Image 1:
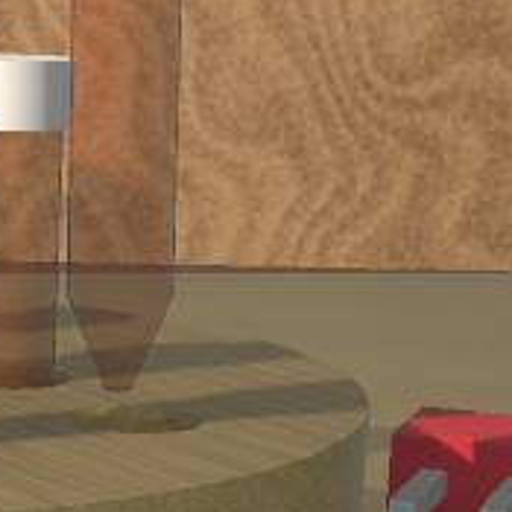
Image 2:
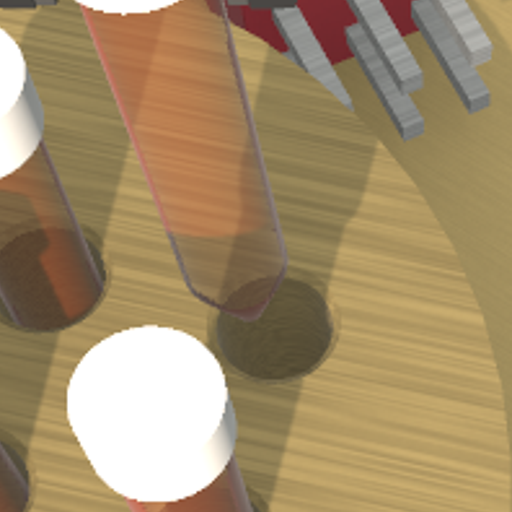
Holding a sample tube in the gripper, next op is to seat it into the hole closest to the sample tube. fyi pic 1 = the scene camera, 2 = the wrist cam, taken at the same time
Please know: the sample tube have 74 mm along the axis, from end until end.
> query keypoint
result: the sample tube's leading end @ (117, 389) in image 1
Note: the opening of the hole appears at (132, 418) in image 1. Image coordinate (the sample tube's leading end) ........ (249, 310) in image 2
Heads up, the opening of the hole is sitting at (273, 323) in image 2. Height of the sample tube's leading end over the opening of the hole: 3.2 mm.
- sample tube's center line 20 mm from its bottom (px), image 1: (121, 225)
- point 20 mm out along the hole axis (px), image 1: (139, 255)
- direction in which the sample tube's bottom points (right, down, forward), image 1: [0.00, 0.97, 0.26]
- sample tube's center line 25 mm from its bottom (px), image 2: (215, 201)
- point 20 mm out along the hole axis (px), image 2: (256, 243)
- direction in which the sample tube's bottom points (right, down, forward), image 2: [0.00, 0.36, 0.93]
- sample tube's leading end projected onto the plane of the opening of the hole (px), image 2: (252, 322)
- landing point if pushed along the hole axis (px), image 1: (116, 415)
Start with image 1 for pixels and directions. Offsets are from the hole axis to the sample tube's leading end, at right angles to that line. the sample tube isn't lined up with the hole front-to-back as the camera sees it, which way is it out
back, away from the camera
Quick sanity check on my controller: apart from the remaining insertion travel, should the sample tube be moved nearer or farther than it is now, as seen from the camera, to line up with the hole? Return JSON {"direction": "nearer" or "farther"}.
{"direction": "nearer"}
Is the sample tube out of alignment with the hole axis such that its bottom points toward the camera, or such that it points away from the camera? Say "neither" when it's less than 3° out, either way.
neither
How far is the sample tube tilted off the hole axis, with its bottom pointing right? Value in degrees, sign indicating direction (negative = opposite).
+1
